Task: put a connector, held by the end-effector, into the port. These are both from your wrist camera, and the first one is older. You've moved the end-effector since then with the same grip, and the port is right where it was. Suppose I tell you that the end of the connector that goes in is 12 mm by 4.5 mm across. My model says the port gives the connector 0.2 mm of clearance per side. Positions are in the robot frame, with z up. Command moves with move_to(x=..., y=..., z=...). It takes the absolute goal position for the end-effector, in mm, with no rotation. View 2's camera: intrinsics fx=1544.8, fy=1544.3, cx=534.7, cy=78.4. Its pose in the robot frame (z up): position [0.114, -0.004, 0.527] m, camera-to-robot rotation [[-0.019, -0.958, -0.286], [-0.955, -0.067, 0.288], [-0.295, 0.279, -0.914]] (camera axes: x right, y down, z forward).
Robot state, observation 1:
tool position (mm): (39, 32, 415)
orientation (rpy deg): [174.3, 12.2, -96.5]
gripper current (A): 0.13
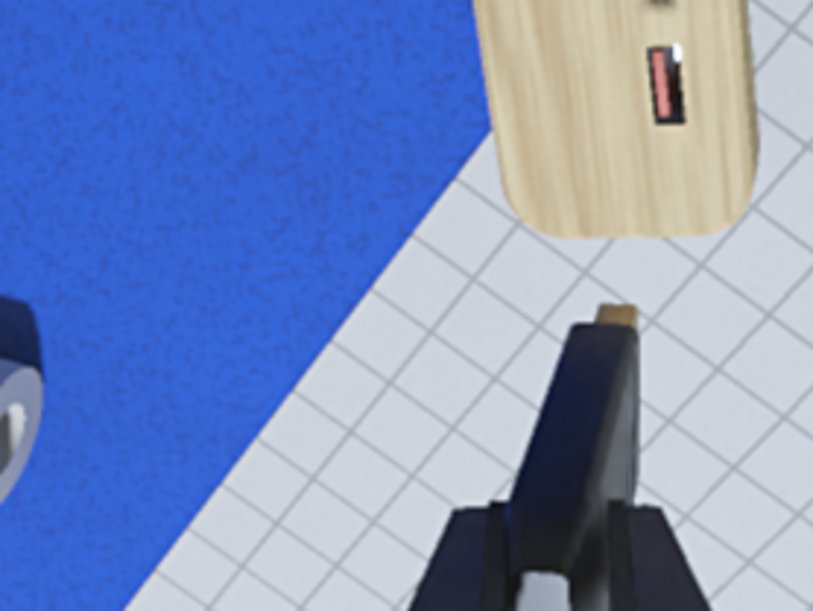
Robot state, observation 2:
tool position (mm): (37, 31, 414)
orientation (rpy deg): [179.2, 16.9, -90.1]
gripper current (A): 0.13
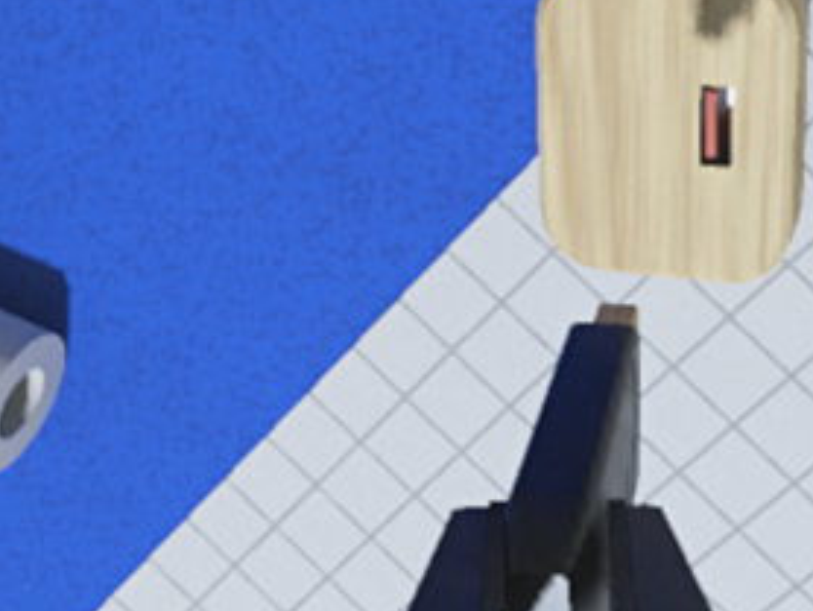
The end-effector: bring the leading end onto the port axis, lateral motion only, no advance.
move_to(x=46, y=31, z=414)
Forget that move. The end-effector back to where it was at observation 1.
move_to(x=39, y=32, z=415)
